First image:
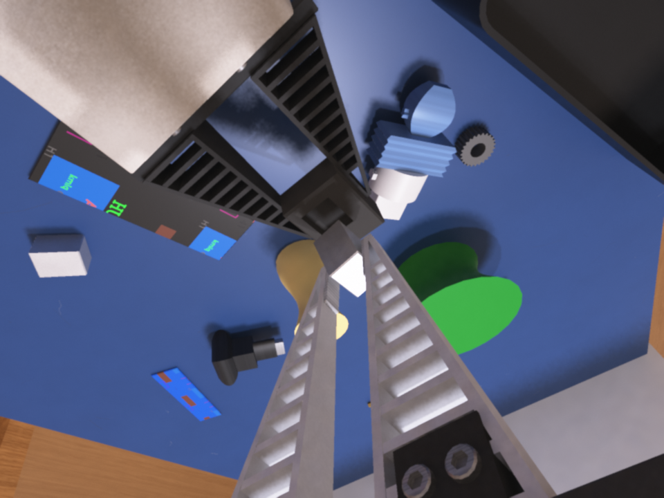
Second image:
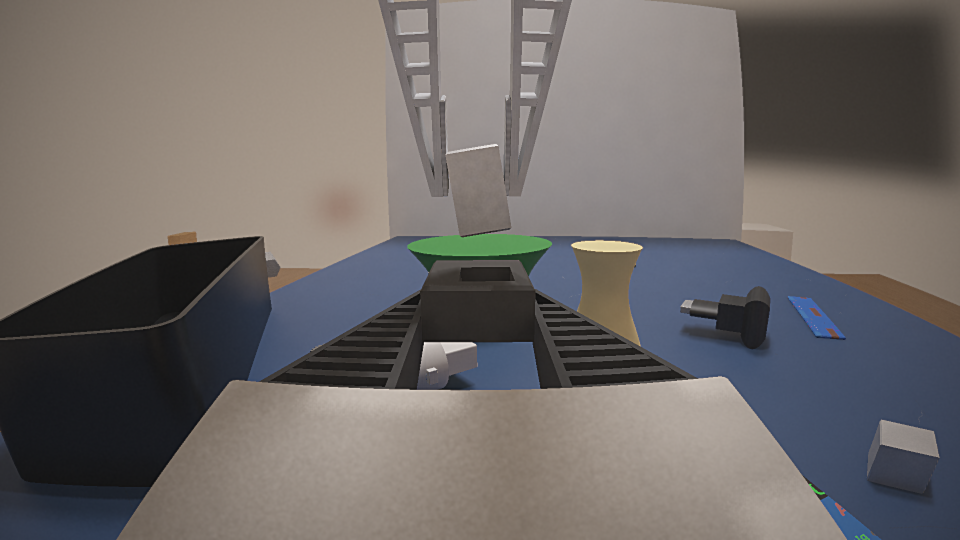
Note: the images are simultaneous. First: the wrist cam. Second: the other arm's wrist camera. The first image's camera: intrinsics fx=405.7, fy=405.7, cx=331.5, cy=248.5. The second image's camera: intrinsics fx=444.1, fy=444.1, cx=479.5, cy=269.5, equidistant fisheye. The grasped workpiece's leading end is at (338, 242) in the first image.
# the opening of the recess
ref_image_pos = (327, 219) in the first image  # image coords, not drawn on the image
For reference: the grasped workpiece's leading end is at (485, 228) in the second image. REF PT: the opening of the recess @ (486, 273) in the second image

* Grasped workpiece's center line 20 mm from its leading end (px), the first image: (354, 268)
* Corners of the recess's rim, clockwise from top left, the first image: (301, 218), (328, 197), (353, 220), (327, 239)
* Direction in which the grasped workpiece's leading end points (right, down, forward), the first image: [-0.30, -0.56, 0.78]
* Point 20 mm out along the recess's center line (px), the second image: (485, 207)
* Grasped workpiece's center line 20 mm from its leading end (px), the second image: (474, 163)
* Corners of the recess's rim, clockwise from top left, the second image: (461, 267), (509, 266), (515, 281), (458, 281)
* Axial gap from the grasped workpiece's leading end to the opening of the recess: 0.0134 m
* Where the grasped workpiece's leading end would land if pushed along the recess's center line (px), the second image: (485, 271)
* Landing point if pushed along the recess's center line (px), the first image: (332, 222)
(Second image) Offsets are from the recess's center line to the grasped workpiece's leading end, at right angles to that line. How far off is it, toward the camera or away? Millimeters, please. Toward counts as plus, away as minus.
-3.1 mm
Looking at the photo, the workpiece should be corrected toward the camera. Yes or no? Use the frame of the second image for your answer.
Yes
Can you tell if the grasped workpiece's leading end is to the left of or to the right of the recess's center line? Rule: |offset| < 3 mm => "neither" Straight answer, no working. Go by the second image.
neither
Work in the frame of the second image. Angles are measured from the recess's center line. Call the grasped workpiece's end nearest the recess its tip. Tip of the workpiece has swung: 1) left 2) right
2
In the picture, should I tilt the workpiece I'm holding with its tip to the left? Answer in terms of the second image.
Yes
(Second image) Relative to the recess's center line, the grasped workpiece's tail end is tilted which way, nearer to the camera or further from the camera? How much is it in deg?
Nearer, 3.3°
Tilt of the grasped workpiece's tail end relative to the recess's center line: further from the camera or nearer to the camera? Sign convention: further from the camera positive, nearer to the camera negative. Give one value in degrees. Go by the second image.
-3.3
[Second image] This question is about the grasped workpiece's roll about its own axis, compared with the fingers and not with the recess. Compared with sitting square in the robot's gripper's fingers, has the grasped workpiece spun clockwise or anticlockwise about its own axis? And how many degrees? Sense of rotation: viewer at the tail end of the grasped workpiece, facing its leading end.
Anticlockwise, 0.2°
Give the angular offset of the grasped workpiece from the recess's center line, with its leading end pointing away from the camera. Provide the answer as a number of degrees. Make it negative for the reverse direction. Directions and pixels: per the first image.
6.6
